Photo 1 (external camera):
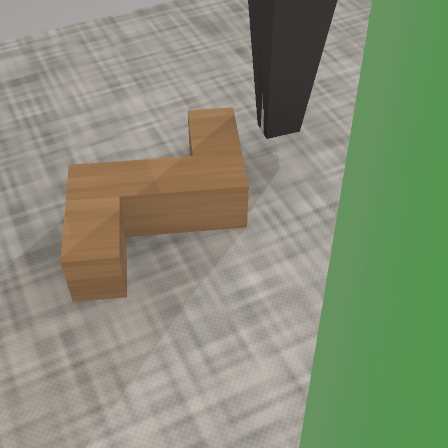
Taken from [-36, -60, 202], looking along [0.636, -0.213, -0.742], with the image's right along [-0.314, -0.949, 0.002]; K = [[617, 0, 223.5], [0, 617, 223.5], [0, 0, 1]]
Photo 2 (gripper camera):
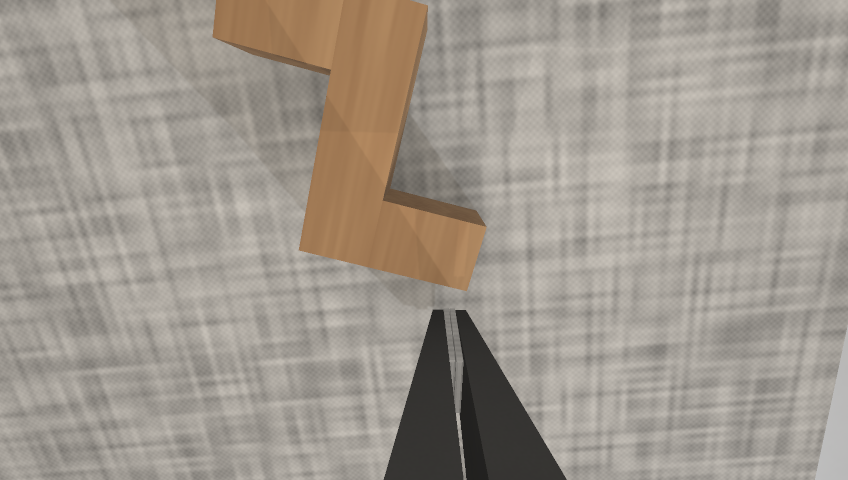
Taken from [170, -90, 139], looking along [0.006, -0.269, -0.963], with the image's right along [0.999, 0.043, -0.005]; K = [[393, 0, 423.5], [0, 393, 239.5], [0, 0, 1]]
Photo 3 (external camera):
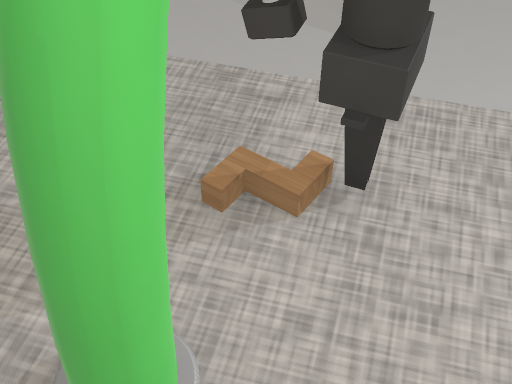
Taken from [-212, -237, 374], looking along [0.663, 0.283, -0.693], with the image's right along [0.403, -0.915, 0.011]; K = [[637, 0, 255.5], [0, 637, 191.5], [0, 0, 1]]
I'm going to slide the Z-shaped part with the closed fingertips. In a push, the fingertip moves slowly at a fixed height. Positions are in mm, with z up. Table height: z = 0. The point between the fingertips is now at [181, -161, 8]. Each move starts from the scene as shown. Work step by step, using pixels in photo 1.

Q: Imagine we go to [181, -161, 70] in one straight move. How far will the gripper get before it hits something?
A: Path of the gripper's tip: [278, 130] to [288, 14]
Height above the table: 8 mm to 70 mm
Nothing is in the way.
Answer: All the way

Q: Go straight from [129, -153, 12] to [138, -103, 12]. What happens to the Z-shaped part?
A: Center of mass: [159, 196]
Path: [306, 200] to [188, 211]
Looking along the push, its line passes 10 mm left of the center of mass.
Pushing on the left turns it clockwise.
Answer: It slides, and turns clockwise by about 10° (seen from above).

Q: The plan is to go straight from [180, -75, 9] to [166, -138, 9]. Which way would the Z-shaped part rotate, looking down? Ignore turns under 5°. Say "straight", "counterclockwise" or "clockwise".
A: Center of mass: [159, 196]
Path: [105, 168] to [244, 158]
Looking along the push, its line passes 25 mm left of the center of mass.
Pushing on the left turns it clockwise.
Answer: clockwise
